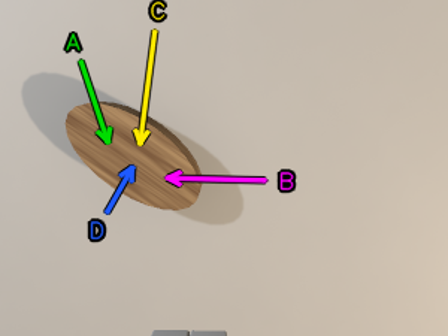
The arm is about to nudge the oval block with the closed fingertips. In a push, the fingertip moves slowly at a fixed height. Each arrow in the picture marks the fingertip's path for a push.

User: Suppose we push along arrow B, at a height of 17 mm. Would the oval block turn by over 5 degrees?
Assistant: Yes
